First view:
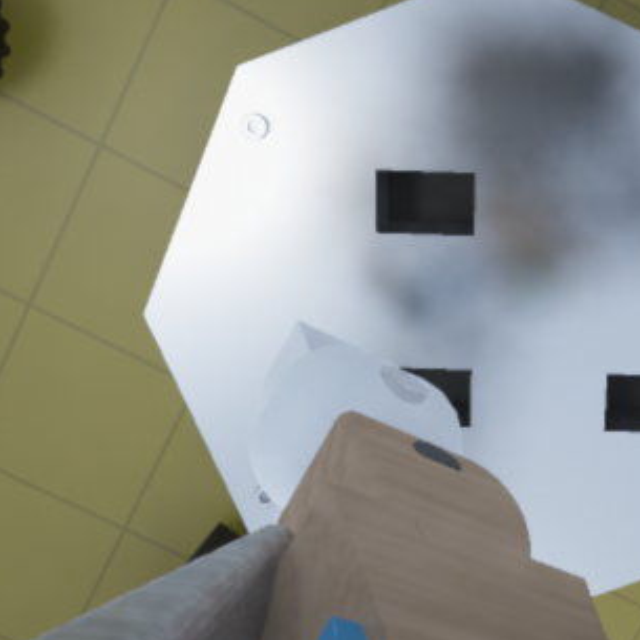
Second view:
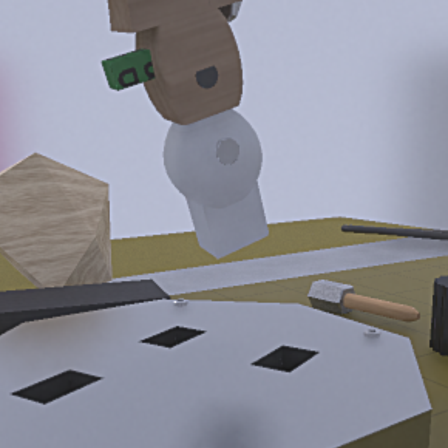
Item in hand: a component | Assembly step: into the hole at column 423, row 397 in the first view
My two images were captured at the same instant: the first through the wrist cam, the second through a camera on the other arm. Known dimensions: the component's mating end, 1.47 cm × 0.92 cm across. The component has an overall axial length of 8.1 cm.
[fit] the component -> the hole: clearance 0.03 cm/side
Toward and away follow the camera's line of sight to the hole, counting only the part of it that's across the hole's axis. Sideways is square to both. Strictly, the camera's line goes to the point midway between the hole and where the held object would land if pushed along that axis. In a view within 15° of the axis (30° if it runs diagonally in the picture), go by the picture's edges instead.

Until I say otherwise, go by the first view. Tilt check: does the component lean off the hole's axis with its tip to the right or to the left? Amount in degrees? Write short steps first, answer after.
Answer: Tip at [330, 372]
50 mm back along its center line: [420, 590]
If it were straight, that would be at [172, 596]
The difference has a component of 219.5 px to the right
At about 13.01 px/mm, that's 219.5 / 13.01 = 16.9 mm
Its tail end leans asin(16.9 / 50) = 20° that way, so its tip points to the left
Final answer: 20 degrees left

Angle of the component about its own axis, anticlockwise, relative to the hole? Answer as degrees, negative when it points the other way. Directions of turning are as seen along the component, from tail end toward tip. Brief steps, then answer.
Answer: Across its tip, its midline runs from [313, 400] to [347, 343]
Matched to the hole, that would run from [330, 403] to [329, 340]
So it's rolled about 30° clockwise
Final answer: -30

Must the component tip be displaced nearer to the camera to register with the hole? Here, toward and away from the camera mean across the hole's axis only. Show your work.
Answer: The first view: tip at [330, 372], hole at [423, 397]
The second view: tip at [234, 241], hole at [173, 336]
Let g be the gap along the axis, d the offset away from the first view's camera, and s the offset to the right in the first view
s ≈ -13.7 mm
In the first view it looks 0.8 mm out along the axis: 0.38 g + 0.92 d + 0.12 s = 0.8
In the second view it looks 22.4 mm out along the axis: 0.95 g + 0.27 d - 0.13 s = 22.4
Solving: g = 23.7 mm, d = -7.1 mm
Final answer: no
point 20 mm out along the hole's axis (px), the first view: [405, 450]
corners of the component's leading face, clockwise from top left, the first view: [299, 321], [392, 364], [359, 420], [264, 380]
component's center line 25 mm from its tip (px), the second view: [209, 143]
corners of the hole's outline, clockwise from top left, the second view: [138, 341], [177, 325], [207, 331], [170, 348]
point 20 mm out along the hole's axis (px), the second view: [171, 257]
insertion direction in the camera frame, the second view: [0.00, 0.97, 0.24]
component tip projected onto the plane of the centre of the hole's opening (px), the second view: [235, 334]
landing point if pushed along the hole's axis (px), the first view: [365, 322]

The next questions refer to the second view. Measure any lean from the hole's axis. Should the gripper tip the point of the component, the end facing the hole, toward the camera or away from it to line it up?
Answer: Toward the camera

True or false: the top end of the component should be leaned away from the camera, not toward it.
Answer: True
